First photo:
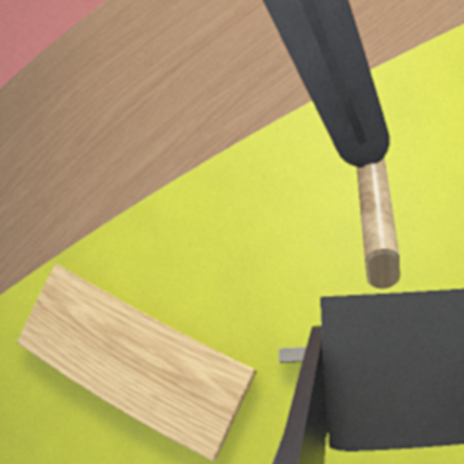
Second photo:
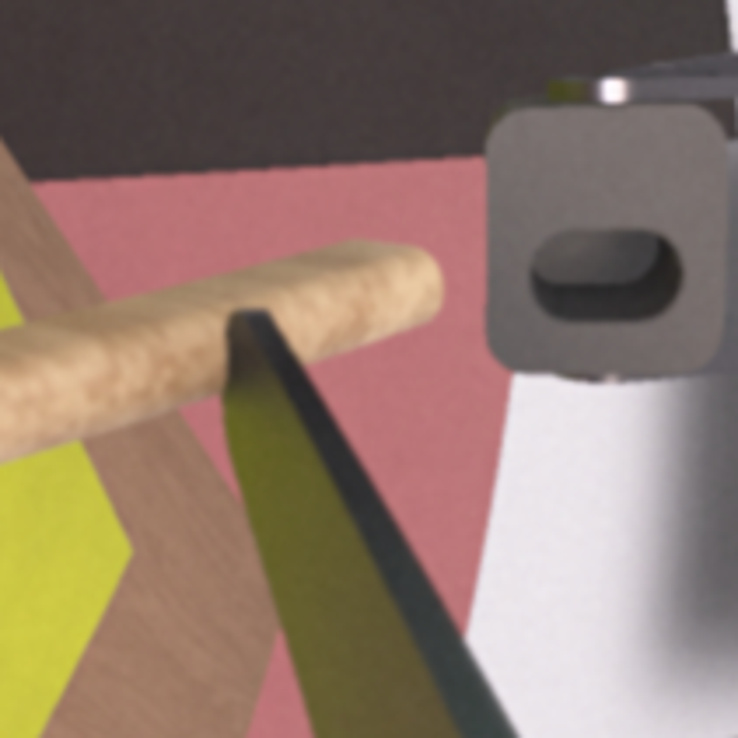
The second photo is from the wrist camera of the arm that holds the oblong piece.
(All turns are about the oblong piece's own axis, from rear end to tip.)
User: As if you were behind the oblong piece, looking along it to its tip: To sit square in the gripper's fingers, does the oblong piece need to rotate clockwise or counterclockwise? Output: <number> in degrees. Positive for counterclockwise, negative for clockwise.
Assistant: -4
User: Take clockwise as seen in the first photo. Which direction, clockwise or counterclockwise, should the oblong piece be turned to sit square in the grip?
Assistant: Counterclockwise
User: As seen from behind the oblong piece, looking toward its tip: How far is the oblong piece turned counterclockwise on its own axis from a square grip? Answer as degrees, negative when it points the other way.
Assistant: 4
